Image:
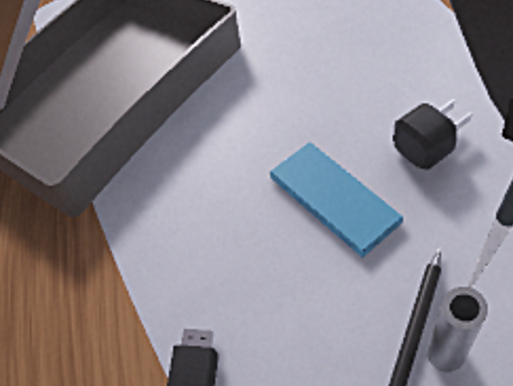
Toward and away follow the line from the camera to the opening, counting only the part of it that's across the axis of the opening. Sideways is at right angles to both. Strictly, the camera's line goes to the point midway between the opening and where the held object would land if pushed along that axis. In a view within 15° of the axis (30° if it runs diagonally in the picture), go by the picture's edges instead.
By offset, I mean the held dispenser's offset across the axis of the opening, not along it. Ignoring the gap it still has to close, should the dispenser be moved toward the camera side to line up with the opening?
No
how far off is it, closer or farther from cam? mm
closer, 5 mm
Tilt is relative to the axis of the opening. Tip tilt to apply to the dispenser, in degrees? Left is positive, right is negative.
-3°
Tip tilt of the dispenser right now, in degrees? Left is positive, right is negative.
+3°
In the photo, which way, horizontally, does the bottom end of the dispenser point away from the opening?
Left
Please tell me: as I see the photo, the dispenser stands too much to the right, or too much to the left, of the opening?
Too much to the left
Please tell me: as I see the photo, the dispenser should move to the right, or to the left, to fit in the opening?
To the right
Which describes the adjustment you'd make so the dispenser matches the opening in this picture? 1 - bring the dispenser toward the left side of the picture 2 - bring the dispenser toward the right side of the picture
2
